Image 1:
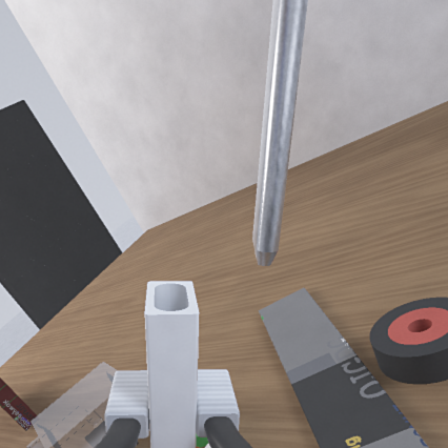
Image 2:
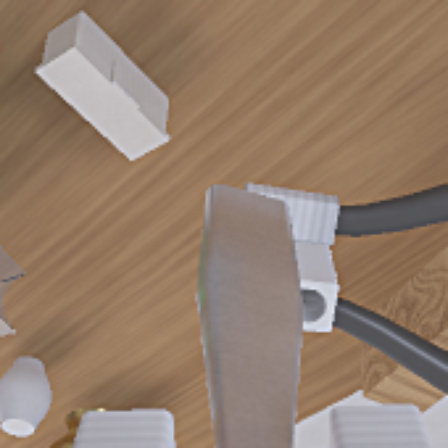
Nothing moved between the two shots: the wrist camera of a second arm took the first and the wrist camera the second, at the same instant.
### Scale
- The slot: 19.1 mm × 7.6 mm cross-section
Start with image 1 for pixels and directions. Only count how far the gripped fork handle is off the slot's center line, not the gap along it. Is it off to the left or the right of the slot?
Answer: right
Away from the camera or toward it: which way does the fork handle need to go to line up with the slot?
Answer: toward
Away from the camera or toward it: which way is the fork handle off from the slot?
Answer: away
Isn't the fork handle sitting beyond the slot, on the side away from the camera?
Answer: Yes
